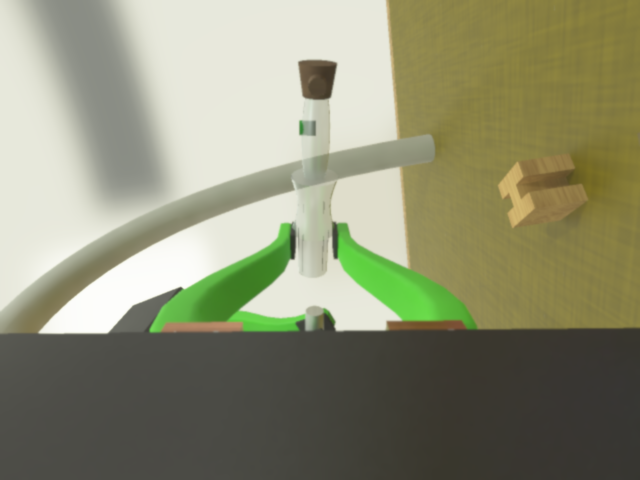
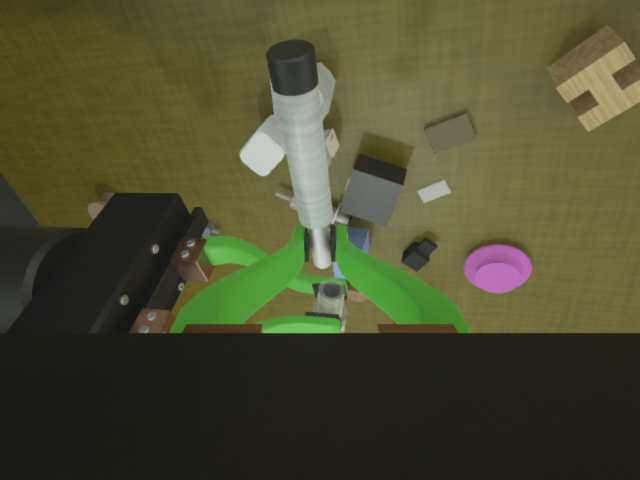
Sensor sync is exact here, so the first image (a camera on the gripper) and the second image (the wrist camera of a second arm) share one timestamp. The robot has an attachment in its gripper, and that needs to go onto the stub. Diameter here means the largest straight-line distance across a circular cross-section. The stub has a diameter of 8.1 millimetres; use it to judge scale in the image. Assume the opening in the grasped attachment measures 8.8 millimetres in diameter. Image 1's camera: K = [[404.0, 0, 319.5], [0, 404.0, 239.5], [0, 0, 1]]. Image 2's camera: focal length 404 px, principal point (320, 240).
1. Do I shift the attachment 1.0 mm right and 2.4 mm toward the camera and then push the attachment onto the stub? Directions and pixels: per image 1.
Not yet. Swing the attachment's back end 8 deg away from the camera, pivoting on its leading end. Then make that move, and push it straight on.
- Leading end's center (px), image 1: (312, 269)
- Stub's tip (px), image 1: (314, 310)
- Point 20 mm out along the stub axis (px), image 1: (314, 271)
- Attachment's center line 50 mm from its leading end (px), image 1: (315, 160)
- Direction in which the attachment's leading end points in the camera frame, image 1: [-0.03, 0.84, 0.53]
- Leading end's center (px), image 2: (331, 289)
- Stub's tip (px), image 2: (322, 261)
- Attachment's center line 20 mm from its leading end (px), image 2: (329, 310)
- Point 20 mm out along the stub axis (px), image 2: (327, 287)
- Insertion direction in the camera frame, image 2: [-0.10, -0.66, -0.74]
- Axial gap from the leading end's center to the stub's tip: 19.6 mm
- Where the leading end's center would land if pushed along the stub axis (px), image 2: (327, 263)
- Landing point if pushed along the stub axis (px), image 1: (312, 307)
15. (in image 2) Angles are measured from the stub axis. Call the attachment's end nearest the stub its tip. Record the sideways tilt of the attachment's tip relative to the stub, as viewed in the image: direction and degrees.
Right, 7°
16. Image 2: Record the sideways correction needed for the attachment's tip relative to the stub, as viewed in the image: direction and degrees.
Left, 7°
